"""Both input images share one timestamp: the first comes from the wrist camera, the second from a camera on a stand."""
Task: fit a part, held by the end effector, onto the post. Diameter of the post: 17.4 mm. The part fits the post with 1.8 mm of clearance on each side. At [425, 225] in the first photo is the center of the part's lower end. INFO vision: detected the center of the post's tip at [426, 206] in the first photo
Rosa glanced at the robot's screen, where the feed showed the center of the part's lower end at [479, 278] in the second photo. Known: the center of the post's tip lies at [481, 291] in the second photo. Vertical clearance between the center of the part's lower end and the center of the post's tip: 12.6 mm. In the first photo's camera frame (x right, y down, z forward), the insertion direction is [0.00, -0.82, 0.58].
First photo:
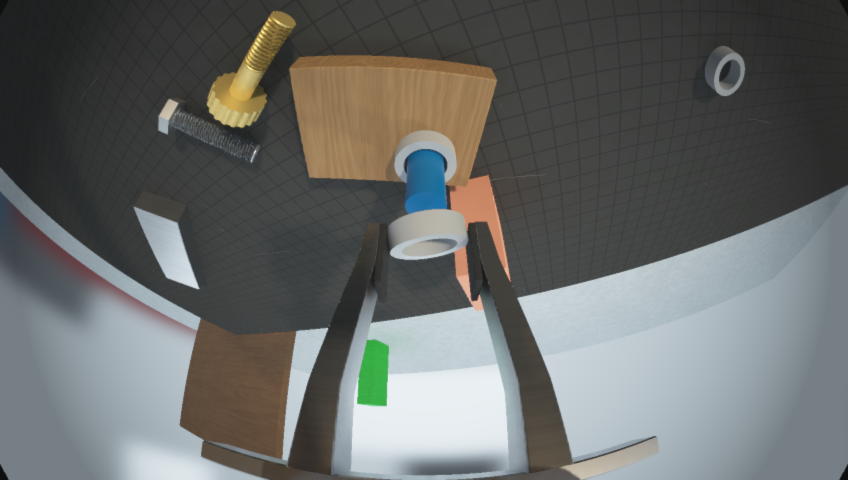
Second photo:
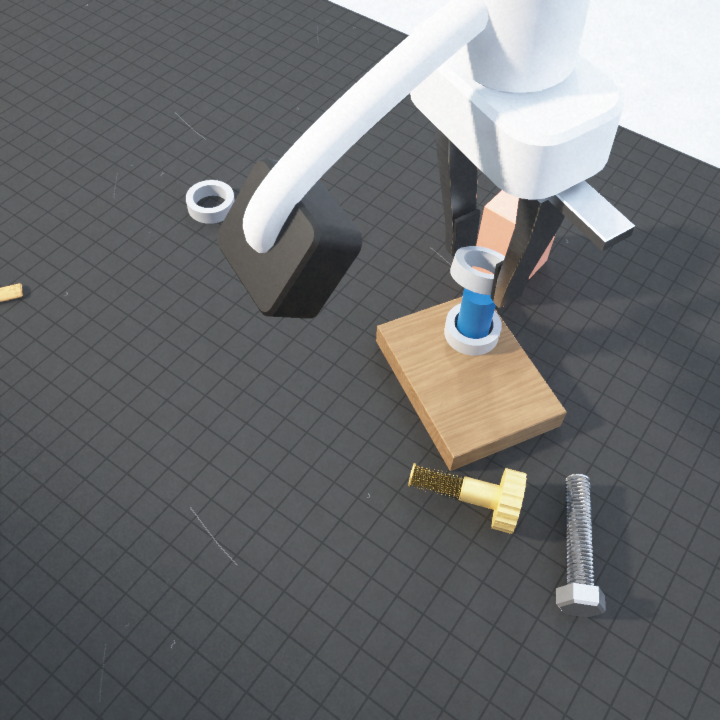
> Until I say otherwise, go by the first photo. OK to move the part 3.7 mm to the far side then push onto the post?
No. Tilt the part's rear end 8.6 degrees left and 17.6 degrees to the near side, pivoting on its leading end. Then make that move, and slide it straight on.
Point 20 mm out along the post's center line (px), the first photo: [426, 246]
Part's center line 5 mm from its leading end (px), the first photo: [427, 237]
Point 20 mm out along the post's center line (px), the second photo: [487, 264]
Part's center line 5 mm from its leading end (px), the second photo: [482, 269]
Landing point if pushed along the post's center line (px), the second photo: [475, 294]
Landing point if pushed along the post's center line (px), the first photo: [425, 200]
